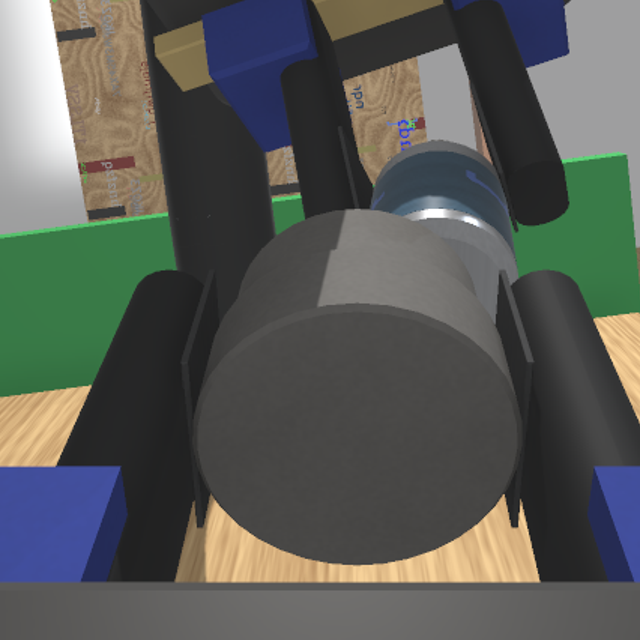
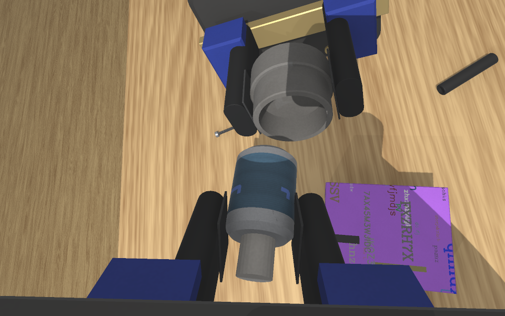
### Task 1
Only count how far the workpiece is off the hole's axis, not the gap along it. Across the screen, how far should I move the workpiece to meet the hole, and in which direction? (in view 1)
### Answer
11.0 mm to the left
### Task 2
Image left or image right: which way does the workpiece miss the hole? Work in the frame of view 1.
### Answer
Image right
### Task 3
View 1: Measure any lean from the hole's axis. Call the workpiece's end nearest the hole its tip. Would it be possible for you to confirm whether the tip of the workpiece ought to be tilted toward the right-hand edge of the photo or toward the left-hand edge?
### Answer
It ought to be tilted toward the right-hand edge.
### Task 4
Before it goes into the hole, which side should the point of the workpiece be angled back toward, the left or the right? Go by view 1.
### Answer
It should be angled back toward the right.
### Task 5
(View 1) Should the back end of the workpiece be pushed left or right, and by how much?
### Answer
Left, 5°
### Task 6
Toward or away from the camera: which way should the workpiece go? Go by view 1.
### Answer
Toward the camera
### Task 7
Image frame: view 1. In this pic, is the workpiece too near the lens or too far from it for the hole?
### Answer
Too far
